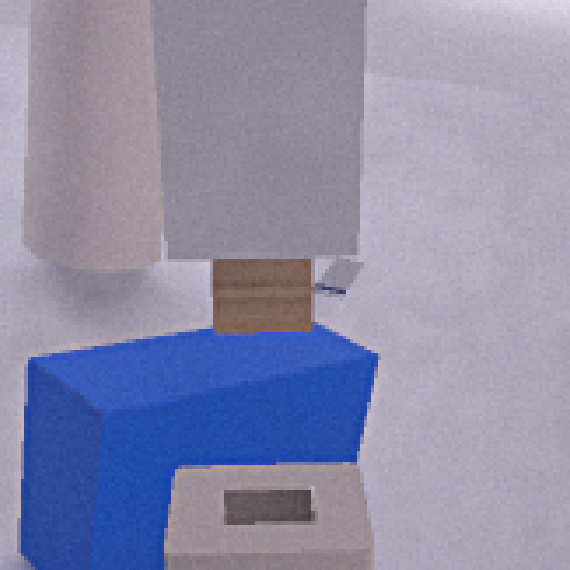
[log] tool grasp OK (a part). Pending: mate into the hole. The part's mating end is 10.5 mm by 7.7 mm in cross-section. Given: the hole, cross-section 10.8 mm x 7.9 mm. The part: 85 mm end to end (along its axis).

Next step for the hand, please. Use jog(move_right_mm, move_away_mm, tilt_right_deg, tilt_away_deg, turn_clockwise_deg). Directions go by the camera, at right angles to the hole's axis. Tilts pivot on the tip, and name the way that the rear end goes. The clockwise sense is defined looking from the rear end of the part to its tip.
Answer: jog(0.0, 0.0, -1, 1, 0)
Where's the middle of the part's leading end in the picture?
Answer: [262, 320]
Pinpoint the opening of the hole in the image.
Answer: [268, 505]
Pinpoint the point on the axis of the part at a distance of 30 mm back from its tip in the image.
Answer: [258, 28]
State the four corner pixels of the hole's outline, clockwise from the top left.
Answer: [223, 490], [311, 487], [315, 521], [222, 523]
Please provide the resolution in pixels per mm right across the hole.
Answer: 8.3
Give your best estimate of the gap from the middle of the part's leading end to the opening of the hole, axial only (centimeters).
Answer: 2.3 cm
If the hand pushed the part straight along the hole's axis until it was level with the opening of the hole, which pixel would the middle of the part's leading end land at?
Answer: [267, 505]
